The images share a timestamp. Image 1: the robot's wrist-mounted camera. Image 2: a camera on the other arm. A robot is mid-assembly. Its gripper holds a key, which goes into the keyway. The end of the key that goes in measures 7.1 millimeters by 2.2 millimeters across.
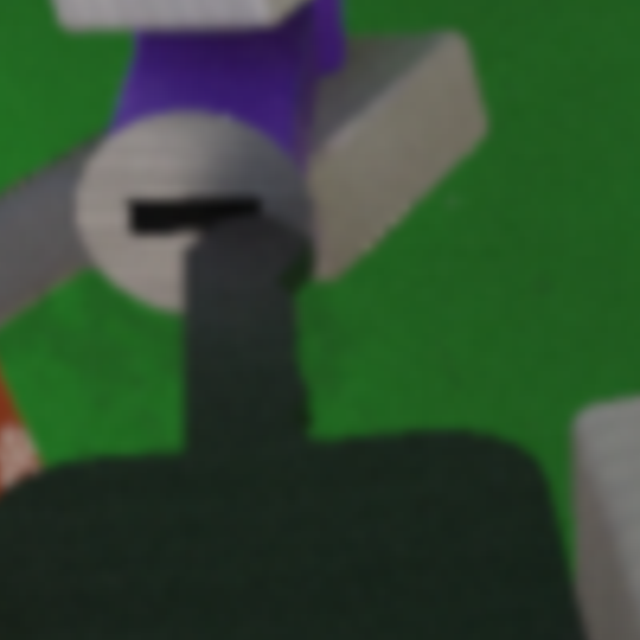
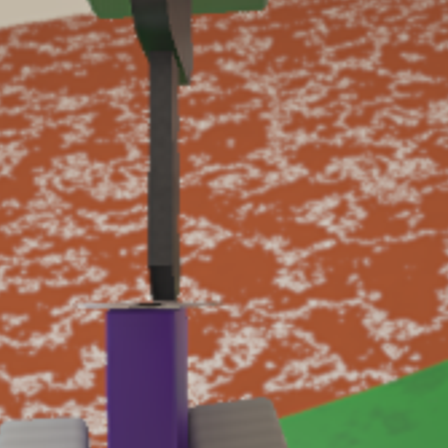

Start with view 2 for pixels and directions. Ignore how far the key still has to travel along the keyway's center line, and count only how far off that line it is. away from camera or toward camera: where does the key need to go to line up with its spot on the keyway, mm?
toward camera, 2.8 mm
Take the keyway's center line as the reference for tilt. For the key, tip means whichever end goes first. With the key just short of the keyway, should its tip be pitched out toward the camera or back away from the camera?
Back away from the camera
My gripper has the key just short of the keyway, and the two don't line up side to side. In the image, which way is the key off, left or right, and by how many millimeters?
Right, 1.5 mm
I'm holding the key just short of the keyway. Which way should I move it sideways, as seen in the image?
Left.
